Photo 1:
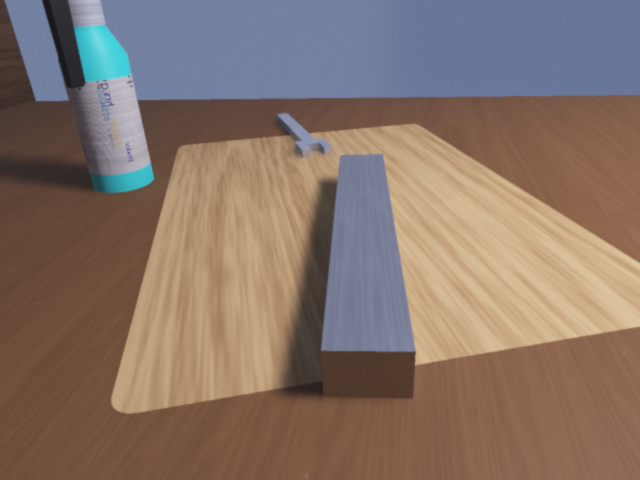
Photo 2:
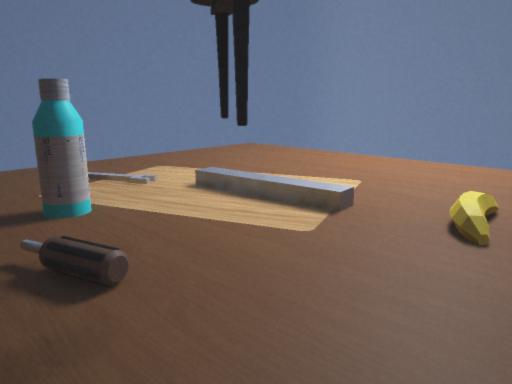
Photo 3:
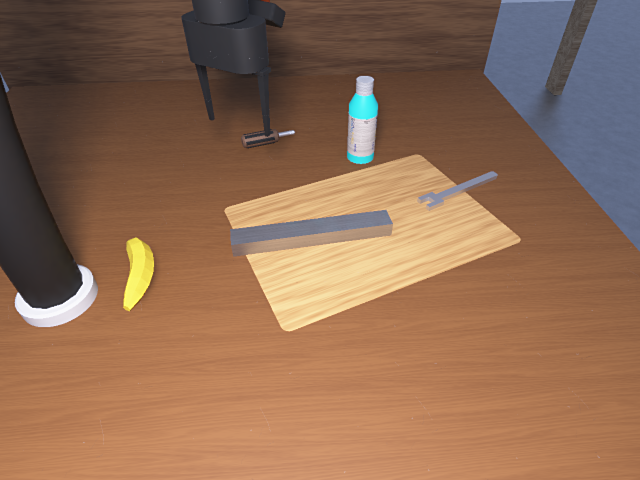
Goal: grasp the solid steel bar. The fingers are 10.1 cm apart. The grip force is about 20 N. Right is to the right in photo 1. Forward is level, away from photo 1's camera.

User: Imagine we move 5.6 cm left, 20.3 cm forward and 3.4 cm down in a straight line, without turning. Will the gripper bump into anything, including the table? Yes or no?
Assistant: Yes
